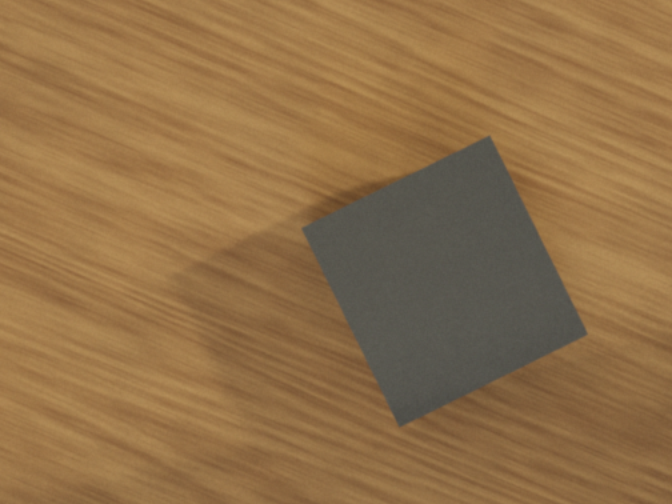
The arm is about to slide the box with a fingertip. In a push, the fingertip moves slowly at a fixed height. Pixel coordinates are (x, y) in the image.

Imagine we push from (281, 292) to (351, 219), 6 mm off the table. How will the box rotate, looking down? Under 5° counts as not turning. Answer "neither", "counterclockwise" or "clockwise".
clockwise
